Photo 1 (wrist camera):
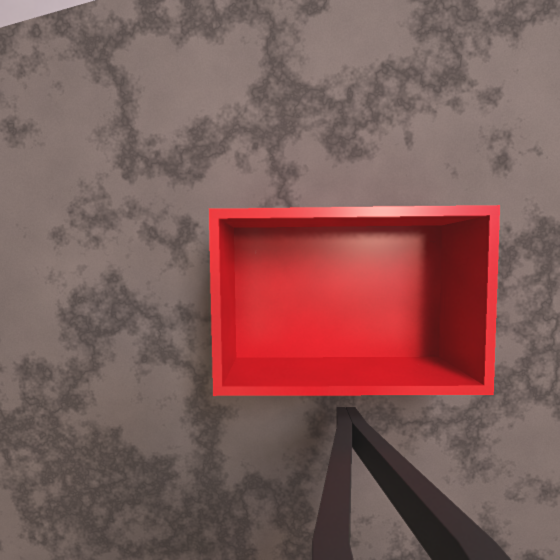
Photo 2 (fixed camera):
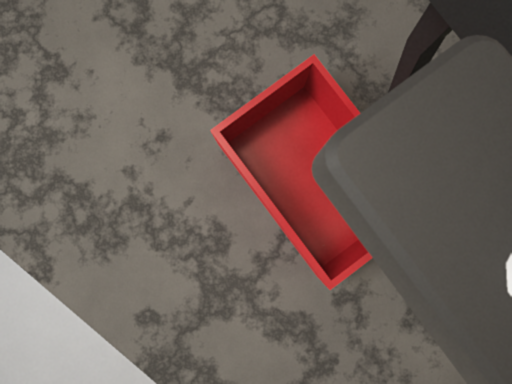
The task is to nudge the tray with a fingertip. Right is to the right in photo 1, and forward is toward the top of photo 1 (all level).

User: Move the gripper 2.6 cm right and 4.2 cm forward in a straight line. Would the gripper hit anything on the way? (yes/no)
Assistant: yes
